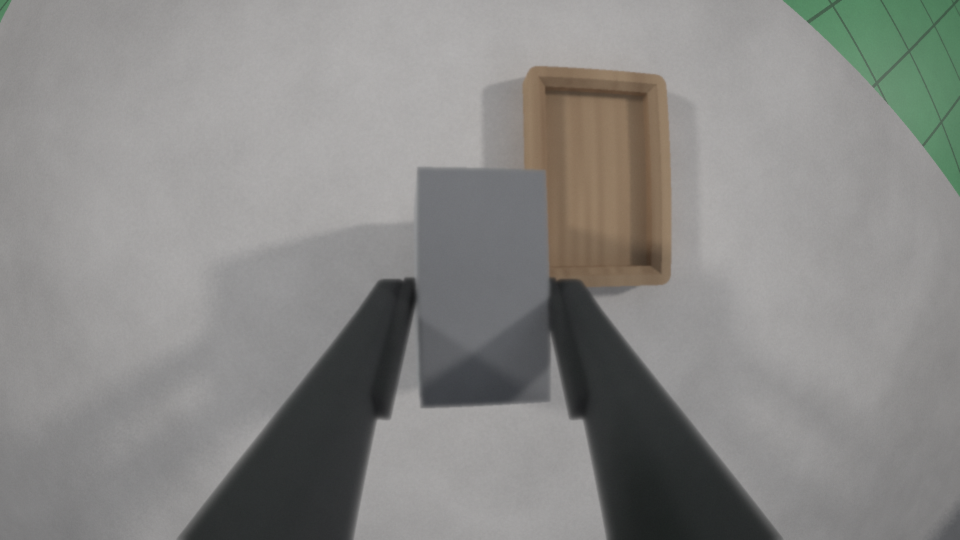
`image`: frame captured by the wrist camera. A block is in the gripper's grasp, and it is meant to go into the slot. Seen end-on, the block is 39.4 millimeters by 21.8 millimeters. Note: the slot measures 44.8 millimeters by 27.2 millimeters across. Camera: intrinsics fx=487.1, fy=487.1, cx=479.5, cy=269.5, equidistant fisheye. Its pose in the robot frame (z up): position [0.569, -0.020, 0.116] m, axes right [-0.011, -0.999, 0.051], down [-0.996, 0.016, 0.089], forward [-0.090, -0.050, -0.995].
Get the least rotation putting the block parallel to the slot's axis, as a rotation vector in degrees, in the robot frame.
[-6, -8, 0]
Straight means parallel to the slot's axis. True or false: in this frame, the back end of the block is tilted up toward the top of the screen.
True
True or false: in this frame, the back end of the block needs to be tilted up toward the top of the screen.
False
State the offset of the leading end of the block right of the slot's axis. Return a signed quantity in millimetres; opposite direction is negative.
-34.2
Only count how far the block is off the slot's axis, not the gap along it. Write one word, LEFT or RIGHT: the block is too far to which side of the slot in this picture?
LEFT
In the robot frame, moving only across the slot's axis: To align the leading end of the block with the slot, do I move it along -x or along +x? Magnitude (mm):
26.7 mm +x
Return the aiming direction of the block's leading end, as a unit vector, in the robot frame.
[-0.15, 0.10, -0.98]
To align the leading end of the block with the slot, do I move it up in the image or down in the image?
Up
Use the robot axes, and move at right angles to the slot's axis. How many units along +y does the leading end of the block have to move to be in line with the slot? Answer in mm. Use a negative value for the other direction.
-34.5
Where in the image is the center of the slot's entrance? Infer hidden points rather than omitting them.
(603, 175)
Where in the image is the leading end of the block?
(462, 289)
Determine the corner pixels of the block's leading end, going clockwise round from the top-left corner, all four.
(414, 204), (507, 205), (510, 373), (416, 377)
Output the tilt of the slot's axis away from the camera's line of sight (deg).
18.4
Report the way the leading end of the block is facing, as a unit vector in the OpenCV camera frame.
[-0.15, 0.06, 0.99]
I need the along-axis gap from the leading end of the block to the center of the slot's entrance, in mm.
4.0
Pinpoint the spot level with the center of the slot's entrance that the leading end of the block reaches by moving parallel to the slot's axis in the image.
(462, 287)
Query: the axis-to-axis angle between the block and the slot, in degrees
10.3
